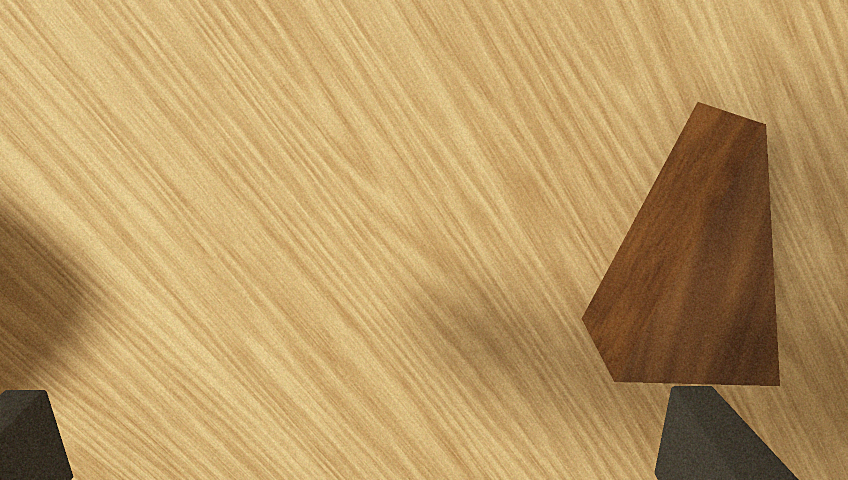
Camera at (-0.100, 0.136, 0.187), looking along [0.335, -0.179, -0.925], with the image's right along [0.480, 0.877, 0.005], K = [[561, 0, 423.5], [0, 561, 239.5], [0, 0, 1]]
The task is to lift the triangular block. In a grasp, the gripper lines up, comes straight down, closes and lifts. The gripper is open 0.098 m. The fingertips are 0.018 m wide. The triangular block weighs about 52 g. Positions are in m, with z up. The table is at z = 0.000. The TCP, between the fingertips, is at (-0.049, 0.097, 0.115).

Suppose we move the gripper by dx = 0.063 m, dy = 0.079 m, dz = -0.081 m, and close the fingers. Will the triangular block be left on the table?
No

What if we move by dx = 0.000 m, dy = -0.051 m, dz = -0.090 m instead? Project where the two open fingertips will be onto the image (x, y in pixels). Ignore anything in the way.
(105, 301) and (404, 300)

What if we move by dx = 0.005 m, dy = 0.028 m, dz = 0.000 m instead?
(218, 387) and (843, 383)

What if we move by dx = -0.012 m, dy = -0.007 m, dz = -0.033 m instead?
(88, 301) and (548, 298)

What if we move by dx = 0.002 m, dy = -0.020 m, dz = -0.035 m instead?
(91, 368) and (521, 366)
